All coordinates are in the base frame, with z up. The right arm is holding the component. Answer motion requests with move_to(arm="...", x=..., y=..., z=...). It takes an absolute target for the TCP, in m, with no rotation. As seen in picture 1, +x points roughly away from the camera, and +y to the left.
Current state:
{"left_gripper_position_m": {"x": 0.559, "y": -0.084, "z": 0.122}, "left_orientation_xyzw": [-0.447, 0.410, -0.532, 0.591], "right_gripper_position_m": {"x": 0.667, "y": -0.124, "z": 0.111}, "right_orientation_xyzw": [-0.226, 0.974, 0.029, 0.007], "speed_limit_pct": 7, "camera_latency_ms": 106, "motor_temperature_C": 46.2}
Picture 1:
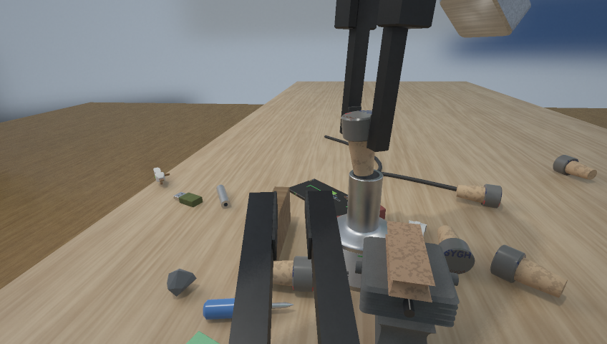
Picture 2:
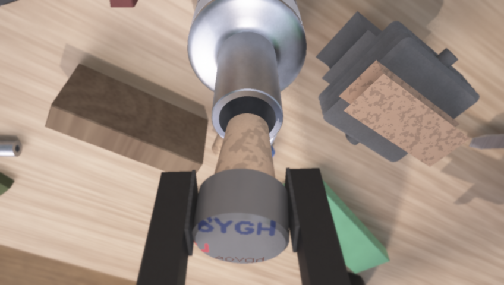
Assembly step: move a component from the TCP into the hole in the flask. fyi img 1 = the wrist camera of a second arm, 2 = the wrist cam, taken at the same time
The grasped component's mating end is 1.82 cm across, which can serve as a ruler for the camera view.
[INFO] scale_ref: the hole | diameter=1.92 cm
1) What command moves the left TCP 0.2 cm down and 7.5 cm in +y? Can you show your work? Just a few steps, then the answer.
Now at {"x": 0.559, "y": -0.084, "z": 0.122}
Move by {"x": 0.000, "y": 0.075, "z": -0.002}
x: 0.559 + 0.000 = 0.559
y: -0.084 + 0.075 = -0.009
z: 0.122 - 0.002 = 0.120
Answer: move_to(arm="left", x=0.559, y=-0.009, z=0.120)
